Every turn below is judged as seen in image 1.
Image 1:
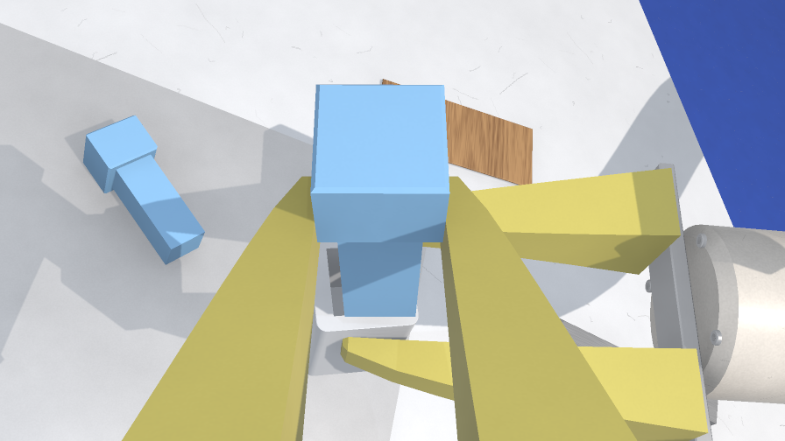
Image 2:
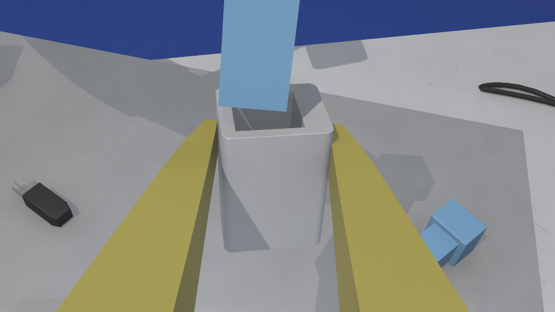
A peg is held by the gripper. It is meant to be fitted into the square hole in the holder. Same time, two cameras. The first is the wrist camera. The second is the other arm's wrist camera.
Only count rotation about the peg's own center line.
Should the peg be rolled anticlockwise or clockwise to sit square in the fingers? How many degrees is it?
0°
